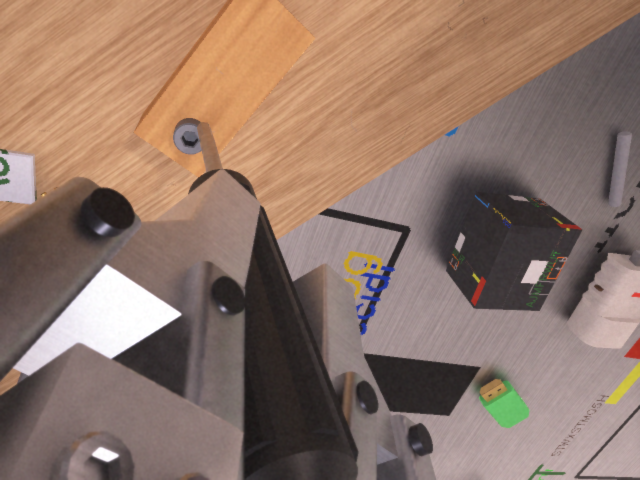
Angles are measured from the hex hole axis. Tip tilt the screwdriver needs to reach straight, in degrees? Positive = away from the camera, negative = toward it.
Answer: +2°
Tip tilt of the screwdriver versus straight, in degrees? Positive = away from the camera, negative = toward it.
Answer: -2°
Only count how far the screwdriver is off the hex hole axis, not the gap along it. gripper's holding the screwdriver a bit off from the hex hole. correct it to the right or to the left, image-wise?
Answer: to the left
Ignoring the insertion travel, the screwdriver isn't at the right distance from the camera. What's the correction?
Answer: Move it farther from the camera.
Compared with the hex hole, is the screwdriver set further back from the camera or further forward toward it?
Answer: Further forward
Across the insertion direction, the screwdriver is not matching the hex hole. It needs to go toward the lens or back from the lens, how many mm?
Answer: Back from the lens, 5.7 mm.
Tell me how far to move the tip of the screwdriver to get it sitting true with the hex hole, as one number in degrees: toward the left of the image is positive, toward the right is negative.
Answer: -7°
